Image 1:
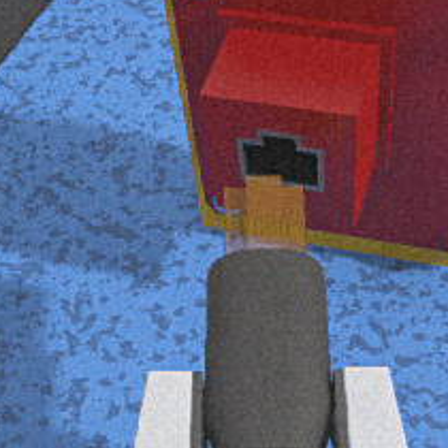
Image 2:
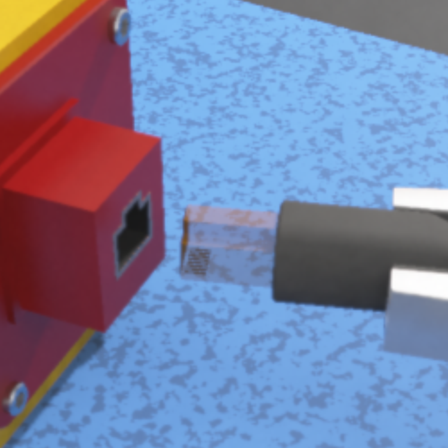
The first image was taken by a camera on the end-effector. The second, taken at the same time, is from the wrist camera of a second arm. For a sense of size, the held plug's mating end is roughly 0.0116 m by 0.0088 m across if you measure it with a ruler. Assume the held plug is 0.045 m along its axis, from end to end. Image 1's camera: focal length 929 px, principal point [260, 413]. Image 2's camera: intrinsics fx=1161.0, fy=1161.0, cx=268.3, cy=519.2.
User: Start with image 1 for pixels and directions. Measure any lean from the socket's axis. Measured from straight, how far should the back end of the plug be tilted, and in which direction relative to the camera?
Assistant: 5°, away from the camera
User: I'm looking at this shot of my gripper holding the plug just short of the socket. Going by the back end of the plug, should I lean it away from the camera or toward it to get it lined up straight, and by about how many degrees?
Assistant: Away from the camera, 5°
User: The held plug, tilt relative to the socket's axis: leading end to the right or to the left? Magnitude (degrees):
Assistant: Left, 16°
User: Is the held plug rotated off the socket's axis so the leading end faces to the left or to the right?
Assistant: Left
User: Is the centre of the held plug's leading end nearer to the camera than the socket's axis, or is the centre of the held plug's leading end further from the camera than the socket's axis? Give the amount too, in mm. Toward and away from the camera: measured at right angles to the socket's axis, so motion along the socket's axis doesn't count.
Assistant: Nearer, 1.3 mm
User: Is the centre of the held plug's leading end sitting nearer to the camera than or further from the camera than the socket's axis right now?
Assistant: Nearer
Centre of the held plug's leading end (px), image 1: [264, 201]
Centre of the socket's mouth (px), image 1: [280, 164]
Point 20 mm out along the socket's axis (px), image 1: [244, 260]
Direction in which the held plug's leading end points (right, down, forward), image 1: [-0.01, -0.86, 0.51]
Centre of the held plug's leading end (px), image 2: [184, 242]
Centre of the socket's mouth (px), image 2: [133, 235]
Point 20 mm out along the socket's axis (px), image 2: [244, 265]
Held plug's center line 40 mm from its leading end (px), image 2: [429, 264]
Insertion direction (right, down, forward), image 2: [-0.93, -0.29, 0.22]
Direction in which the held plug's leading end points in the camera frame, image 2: [-1.00, -0.10, 0.02]
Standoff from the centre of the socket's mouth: 9.3 mm
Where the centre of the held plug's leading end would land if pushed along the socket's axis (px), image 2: [132, 228]
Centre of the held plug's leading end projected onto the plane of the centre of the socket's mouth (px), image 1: [280, 158]
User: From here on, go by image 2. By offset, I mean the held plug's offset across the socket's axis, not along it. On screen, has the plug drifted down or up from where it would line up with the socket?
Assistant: Up
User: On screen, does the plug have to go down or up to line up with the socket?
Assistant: Down
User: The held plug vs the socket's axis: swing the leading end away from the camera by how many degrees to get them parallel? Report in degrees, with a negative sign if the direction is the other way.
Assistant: +14
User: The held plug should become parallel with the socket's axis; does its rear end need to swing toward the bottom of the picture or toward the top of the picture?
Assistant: Down
